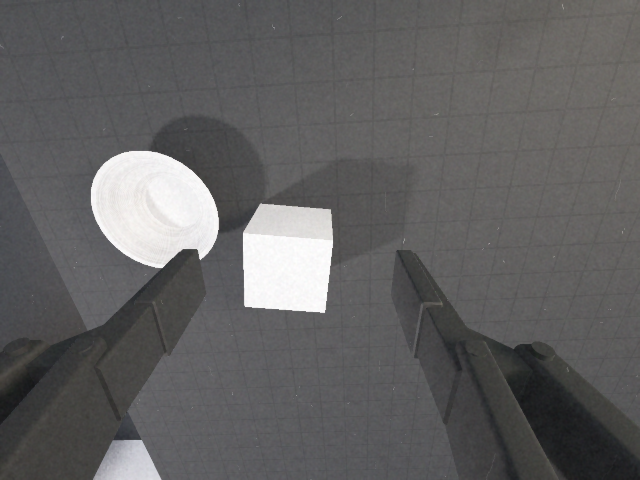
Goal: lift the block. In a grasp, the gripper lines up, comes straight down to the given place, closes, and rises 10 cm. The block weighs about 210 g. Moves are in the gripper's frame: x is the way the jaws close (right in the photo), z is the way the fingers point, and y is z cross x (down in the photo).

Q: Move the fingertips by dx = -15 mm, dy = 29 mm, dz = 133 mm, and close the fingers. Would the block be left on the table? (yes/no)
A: no

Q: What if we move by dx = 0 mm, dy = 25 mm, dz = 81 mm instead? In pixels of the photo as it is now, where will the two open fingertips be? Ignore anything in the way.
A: [251, 241] and [364, 242]

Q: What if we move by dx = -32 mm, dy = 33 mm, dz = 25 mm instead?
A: [170, 301] and [316, 302]
